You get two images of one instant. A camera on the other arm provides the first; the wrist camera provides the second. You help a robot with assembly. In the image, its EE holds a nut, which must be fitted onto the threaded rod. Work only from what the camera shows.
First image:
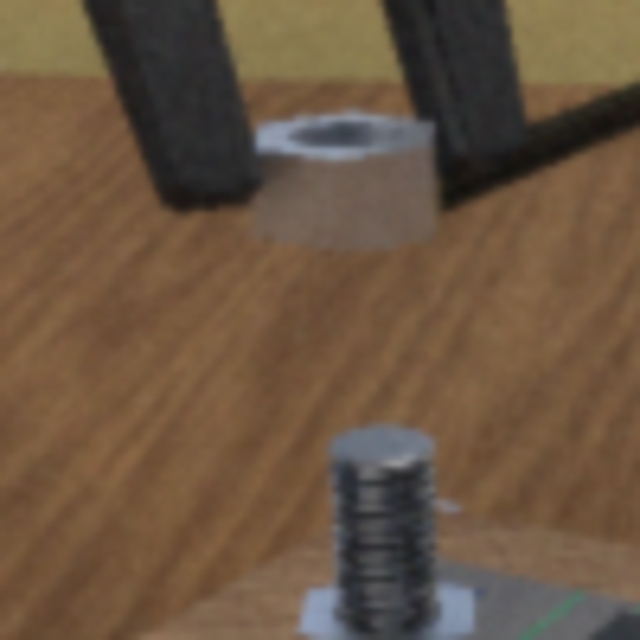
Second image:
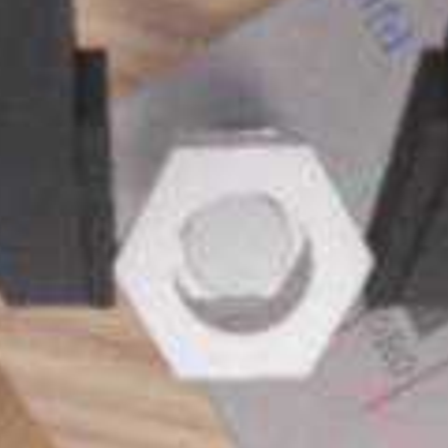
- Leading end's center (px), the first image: (347, 226)
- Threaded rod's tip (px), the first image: (381, 443)
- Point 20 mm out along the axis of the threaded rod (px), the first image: (375, 270)
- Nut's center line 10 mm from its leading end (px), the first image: (344, 136)
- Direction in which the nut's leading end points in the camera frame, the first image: [0.02, 0.99, 0.14]
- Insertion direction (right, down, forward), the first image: [0.02, 0.99, 0.13]
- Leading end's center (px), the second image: (237, 245)
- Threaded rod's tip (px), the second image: (237, 244)
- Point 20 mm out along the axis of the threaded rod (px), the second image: (248, 281)
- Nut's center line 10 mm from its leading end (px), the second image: (242, 265)
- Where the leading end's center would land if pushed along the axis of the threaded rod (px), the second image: (225, 205)
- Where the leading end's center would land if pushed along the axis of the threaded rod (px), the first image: (354, 434)

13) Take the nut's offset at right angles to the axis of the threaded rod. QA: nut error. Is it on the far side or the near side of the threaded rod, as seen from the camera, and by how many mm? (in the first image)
Far side, 3.2 mm

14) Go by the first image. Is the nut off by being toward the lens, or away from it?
Away from the lens, 3.2 mm.

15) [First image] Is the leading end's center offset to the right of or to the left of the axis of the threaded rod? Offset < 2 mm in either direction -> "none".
Left

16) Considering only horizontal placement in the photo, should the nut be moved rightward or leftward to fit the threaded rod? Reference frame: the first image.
It should be moved rightward.

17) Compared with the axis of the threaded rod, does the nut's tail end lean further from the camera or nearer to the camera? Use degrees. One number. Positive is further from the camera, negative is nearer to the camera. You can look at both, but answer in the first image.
-0.1
